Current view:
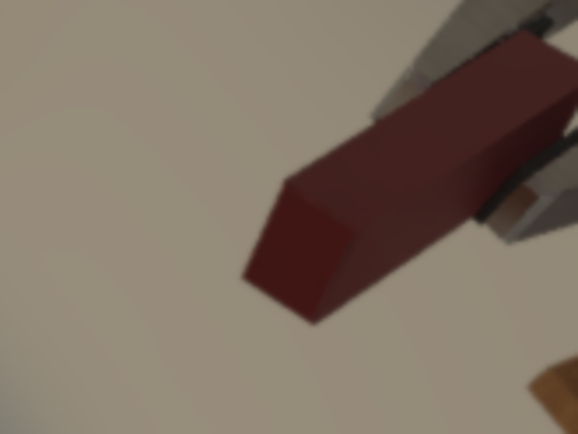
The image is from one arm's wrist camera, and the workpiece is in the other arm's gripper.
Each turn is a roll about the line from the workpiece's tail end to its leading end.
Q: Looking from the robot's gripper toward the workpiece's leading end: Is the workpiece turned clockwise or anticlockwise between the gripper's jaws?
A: Clockwise
